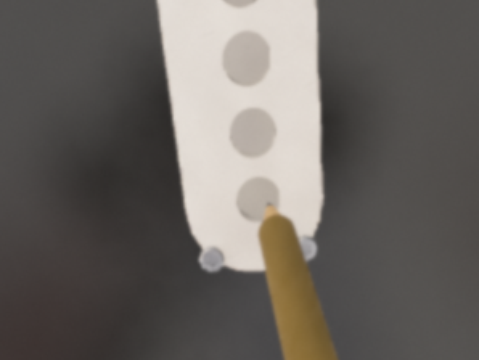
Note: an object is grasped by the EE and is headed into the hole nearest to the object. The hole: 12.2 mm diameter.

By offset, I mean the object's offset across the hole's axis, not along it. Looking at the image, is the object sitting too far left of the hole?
No
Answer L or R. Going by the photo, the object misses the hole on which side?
R
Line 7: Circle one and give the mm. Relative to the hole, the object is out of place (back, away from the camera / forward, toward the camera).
Back, away from the camera, 1.1 mm
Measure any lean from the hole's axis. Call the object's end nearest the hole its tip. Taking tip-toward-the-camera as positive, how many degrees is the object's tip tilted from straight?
2.7 degrees
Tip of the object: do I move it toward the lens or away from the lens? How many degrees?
Away from the lens, 2.7°
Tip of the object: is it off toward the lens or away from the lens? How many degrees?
Toward the lens, 2.7°
